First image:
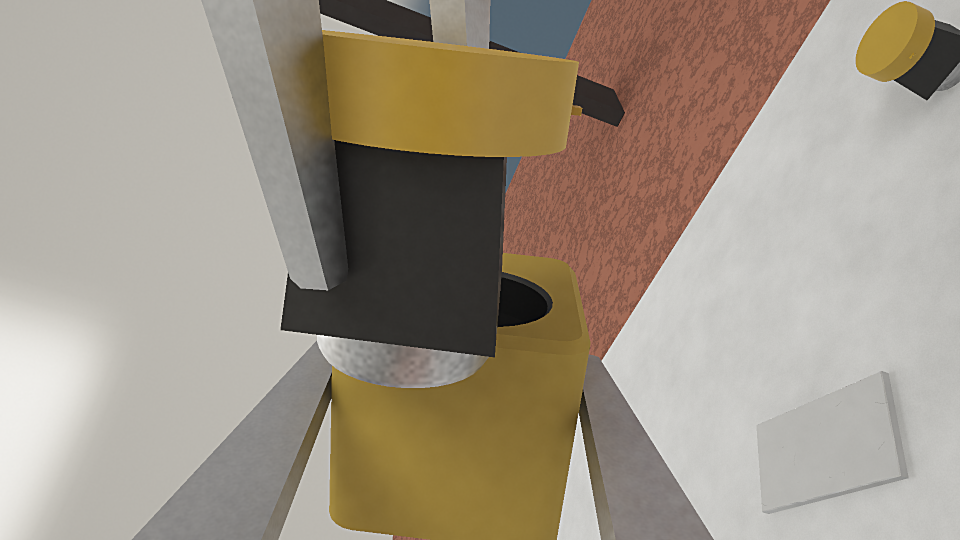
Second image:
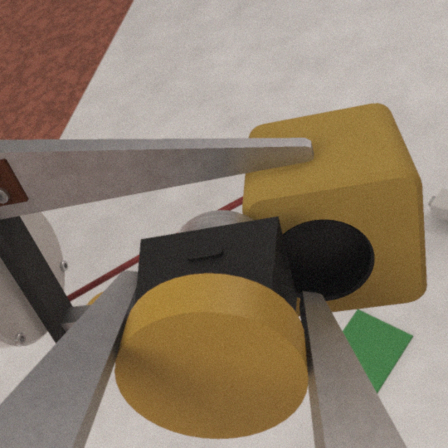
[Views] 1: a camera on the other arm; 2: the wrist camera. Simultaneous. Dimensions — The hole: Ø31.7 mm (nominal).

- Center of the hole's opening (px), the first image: x=478, y=294
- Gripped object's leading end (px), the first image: x=405, y=346
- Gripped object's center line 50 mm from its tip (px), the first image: x=428, y=60
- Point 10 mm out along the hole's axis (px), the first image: x=482, y=252
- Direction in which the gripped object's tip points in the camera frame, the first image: [-0.11, 0.94, 0.33]
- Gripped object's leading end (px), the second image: x=223, y=248
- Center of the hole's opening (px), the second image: x=321, y=262
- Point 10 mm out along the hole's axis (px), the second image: x=323, y=282
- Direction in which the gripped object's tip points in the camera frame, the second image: [0.04, -0.58, 0.82]
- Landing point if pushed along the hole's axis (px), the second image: x=223, y=247
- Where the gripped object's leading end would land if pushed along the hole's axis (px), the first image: x=404, y=348
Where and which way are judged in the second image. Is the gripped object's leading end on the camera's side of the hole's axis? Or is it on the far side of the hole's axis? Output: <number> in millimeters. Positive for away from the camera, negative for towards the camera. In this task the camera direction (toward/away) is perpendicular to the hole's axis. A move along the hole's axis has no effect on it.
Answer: -5.7
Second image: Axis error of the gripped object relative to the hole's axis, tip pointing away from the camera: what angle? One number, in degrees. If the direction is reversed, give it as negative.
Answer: -1
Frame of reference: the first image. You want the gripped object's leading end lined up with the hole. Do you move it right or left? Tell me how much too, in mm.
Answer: Right, 13.7 mm
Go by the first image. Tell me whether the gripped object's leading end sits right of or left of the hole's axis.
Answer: Left
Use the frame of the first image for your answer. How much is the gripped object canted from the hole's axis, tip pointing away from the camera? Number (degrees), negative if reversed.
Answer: -1
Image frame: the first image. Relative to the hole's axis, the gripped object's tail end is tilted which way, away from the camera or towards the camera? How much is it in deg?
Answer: Away, 1 degree
